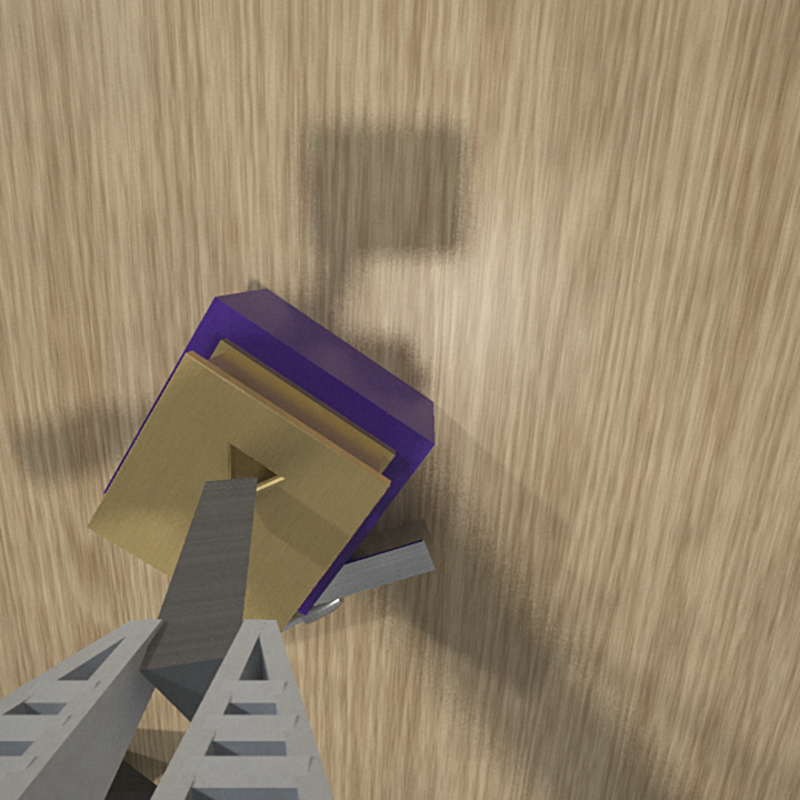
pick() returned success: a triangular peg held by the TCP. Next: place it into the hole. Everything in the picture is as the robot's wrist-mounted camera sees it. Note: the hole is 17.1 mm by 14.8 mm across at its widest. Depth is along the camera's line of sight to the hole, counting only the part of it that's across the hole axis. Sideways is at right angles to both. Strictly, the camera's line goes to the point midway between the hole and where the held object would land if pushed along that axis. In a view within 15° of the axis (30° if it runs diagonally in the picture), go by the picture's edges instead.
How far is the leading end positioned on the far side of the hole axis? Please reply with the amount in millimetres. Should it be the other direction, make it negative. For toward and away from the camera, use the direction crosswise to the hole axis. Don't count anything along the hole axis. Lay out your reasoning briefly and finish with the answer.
Leading end at (233, 492), hole at (246, 474)
Gap along the axis ≈ 5.6 mm
Pushed straight in, it lands at (240, 484)
Its miss has a component of 11.2 px farther from the camera
Scale that way ≈ 3.11 px/mm
Offset = 11.2 / 3.11 = 3.6 mm
Answer: 3.6
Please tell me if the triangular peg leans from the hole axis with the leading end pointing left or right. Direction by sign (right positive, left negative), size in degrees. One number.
-11
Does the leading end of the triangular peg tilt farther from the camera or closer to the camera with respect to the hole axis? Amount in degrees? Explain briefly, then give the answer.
Leading end at (233, 492)
50 mm back along its center line: (210, 600)
If it were straight, that would be at (134, 608)
The difference has a component of 43.0 px closer to the camera
At about 4.48 px/mm, that's 43.0 / 4.48 = 9.6 mm
Its tail end leans asin(9.6 / 50) = 11° that way, so its leading end points farther from the camera
Answer: 11° farther
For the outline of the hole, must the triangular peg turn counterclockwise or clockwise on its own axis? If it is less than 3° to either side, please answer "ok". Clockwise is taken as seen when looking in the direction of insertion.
clockwise
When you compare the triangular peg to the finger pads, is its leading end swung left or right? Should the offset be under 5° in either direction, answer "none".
left
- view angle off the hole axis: 30°
